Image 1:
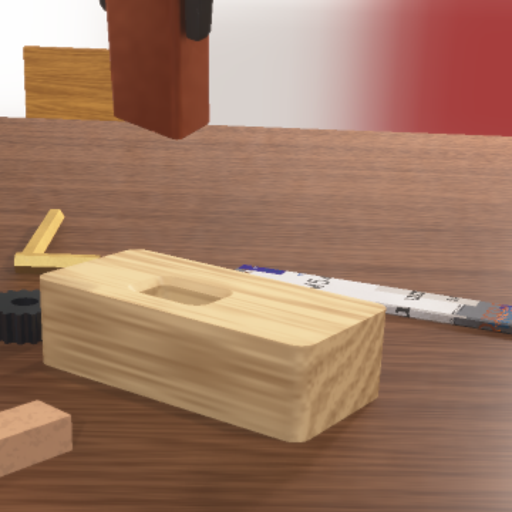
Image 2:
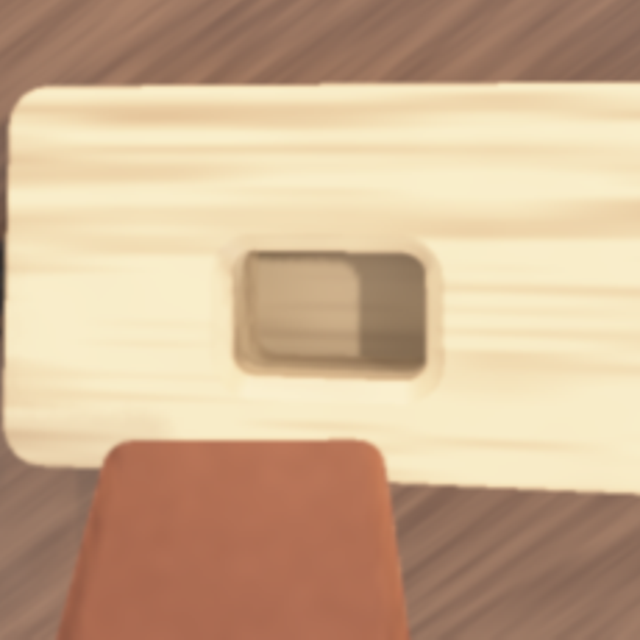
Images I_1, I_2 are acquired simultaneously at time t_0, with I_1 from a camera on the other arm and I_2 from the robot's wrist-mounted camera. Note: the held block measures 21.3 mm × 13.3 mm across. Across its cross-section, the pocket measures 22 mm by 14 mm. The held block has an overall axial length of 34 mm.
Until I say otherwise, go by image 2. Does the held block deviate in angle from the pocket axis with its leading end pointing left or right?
left

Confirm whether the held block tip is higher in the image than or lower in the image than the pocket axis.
lower

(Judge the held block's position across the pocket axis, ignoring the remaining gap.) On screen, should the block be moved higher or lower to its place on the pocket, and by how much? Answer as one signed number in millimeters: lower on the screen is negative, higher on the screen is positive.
+8.6 mm

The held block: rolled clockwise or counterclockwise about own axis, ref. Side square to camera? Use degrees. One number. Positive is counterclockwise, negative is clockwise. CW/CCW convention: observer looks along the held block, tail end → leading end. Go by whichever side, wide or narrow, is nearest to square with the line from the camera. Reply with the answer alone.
3.9

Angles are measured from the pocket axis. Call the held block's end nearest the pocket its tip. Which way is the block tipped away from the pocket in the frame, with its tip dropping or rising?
rising

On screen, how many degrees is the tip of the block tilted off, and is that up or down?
15.5°, up
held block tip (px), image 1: (161, 118)
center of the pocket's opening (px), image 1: (180, 290)
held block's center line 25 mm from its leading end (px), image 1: (157, 15)
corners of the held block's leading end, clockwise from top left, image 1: (109, 115), (145, 97), (213, 121), (178, 142)
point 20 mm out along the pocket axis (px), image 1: (181, 215)
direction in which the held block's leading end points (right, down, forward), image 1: [-0.03, 0.75, 0.66]
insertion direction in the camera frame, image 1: [-0.04, 0.92, 0.39]
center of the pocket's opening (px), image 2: (325, 317)
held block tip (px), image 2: (245, 519)
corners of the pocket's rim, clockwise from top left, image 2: (228, 251), (424, 254), (426, 386), (227, 379)
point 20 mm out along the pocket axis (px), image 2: (294, 347)
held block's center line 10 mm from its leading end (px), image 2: (240, 603)
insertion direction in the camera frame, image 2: [0.18, 0.11, 0.98]
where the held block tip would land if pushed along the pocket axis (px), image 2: (330, 397)
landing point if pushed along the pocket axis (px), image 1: (161, 297)

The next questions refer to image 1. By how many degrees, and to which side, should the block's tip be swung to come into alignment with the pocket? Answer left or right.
2.1 degrees, left
